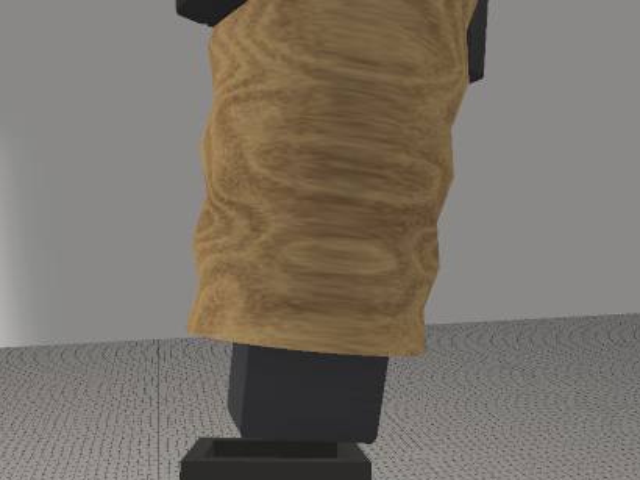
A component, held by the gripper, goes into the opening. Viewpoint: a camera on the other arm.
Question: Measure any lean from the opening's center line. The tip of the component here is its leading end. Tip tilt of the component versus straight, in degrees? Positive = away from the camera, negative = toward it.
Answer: +7°

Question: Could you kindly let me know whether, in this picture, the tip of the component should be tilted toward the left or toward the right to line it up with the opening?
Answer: The tip should be tilted toward the right.

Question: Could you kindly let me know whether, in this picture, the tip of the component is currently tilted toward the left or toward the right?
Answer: The tip is tilted toward the left.

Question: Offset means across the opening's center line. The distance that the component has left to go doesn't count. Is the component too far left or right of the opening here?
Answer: right
